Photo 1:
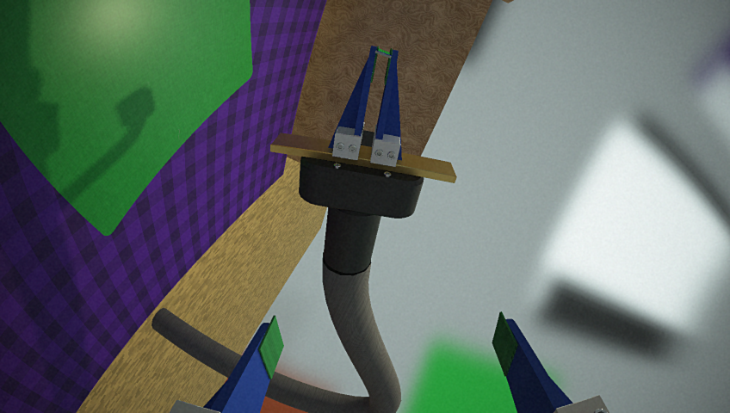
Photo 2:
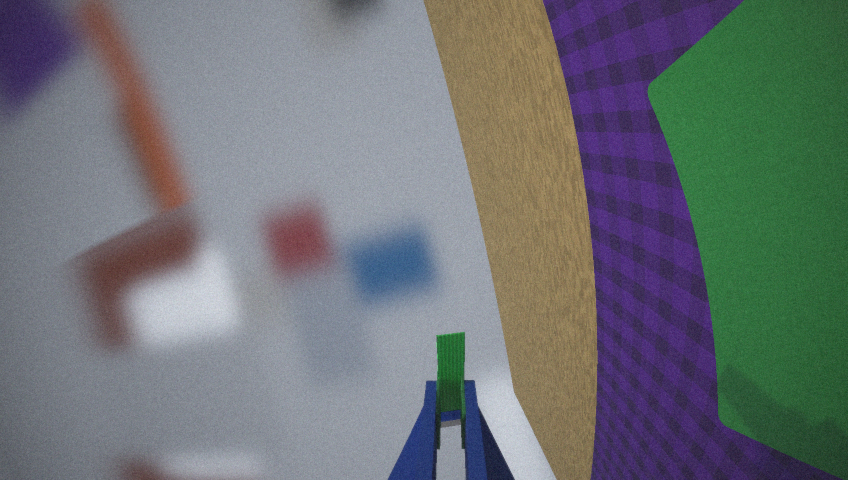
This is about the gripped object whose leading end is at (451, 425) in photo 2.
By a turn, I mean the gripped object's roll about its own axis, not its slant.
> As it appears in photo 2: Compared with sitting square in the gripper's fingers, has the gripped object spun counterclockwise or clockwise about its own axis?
counterclockwise
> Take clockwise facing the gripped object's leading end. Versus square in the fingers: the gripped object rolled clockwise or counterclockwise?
clockwise
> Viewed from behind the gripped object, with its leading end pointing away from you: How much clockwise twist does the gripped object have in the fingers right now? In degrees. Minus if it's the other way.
-10
